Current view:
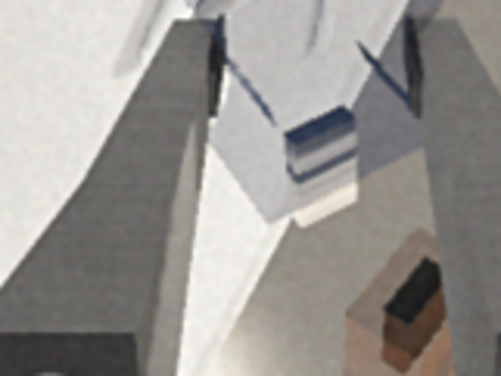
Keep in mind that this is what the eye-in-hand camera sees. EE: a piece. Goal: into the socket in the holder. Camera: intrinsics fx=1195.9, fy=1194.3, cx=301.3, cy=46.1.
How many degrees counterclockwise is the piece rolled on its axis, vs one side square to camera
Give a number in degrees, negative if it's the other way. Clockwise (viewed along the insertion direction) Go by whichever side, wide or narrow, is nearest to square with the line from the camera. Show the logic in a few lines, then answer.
Across its tip, its midline runs from (296, 221) to (350, 194)
Square to the camera, that would run from (292, 209) to (354, 206)
So it's rolled about 29° counterclockwise
So: 29
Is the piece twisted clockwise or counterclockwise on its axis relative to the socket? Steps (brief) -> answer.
Across its tip, its midline runs from (296, 221) to (350, 194)
Matched to the socket, that would run from (304, 228) to (341, 187)
So it's rolled about 22° clockwise
So: Clockwise
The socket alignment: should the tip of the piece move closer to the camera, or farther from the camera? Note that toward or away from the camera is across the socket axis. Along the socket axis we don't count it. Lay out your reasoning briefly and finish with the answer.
Tip at (323, 207), socket at (417, 290)
Gap along the axis ≈ 10.8 mm
Pushed straight in, it lands at (323, 248)
Its miss has a component of 36.8 px farther from the camera
Scale that way ≈ 5.57 px/mm
Offset = 36.8 / 5.57 = 6.6 mm
So: Closer
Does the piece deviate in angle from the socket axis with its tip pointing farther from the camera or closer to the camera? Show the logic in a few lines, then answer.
If it were straight, the piece would be seen about 35° from end-on
It's seen about 37° from end-on
Its back end leans 37 - 35 = 2° farther from the camera, so its tip points closer to the camera
So: Closer
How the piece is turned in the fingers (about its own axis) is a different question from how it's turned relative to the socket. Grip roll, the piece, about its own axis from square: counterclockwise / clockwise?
Counterclockwise
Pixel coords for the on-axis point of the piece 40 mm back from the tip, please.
(314, 12)
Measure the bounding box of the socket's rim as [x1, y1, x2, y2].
[384, 258, 449, 324]
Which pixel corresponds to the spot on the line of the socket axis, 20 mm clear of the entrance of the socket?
(425, 213)
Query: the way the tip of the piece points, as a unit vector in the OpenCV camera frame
[0.04, 0.71, 0.71]
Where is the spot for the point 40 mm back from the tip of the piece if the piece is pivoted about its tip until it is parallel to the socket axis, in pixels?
(322, 20)
